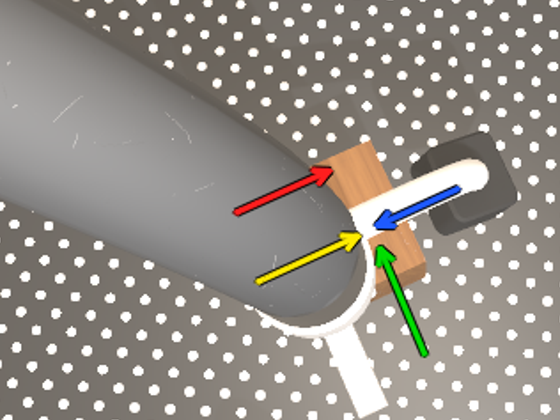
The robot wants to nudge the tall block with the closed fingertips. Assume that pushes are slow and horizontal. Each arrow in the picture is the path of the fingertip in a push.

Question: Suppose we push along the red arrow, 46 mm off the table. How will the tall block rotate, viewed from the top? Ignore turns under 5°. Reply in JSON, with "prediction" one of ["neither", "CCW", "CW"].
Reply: {"prediction": "CW"}
